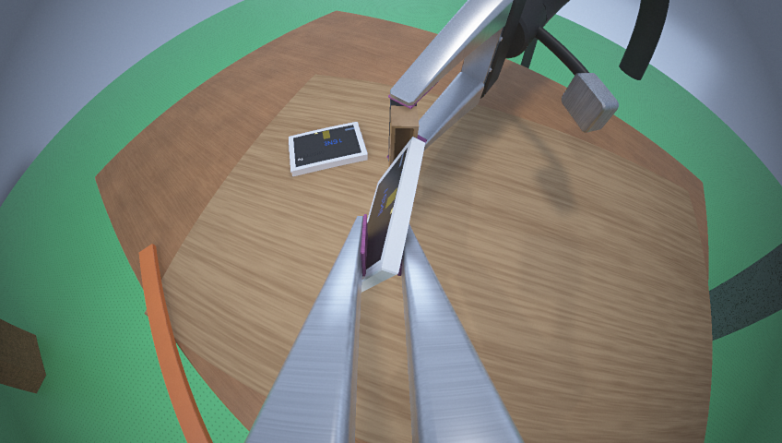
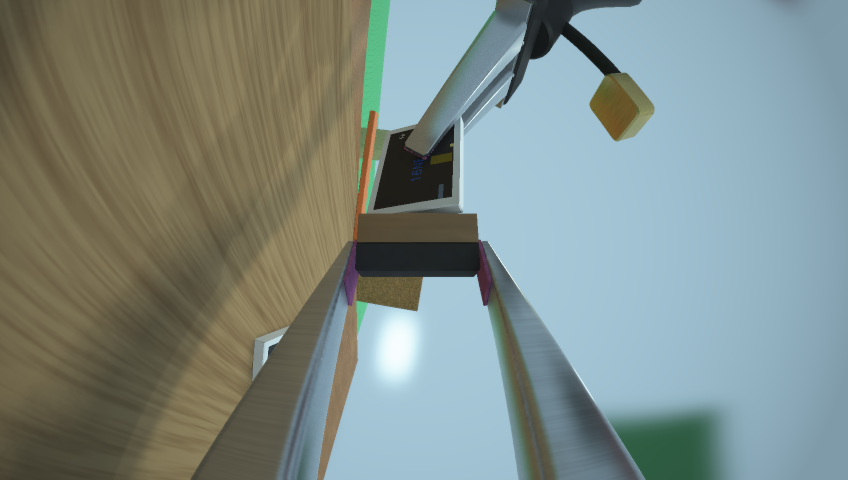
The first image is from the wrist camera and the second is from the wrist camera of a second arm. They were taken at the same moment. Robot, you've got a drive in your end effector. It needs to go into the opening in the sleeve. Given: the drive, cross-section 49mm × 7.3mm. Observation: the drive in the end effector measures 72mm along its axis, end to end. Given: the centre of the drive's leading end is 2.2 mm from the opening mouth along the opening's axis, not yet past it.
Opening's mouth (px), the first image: (402, 157)
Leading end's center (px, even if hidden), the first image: (399, 163)
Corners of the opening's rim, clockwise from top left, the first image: (395, 128), (414, 129), (407, 180), (392, 180)
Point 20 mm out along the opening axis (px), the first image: (403, 188)
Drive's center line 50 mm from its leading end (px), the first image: (379, 241)
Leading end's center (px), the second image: (412, 216)
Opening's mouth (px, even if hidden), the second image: (417, 218)
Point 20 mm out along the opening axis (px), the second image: (417, 182)
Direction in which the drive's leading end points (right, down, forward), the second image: [-0.09, 0.85, -0.52]
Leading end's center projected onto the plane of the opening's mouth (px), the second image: (412, 220)
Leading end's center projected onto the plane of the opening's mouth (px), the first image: (399, 160)

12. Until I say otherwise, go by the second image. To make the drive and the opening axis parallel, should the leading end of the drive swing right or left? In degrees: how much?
Right, 6°

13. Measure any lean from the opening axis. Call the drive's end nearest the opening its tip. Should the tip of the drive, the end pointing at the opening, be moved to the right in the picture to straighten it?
Yes

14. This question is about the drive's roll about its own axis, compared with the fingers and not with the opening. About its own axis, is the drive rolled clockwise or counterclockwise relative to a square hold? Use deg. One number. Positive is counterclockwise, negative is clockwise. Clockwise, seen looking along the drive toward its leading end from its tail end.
-22

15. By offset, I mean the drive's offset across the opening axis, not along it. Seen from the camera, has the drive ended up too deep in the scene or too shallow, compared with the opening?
Too deep

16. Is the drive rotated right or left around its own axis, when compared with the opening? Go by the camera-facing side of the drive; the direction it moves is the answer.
Left

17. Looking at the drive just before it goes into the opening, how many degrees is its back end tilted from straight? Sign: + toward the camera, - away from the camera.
-13°

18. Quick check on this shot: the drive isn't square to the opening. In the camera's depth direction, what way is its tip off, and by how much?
Toward the camera, 13°
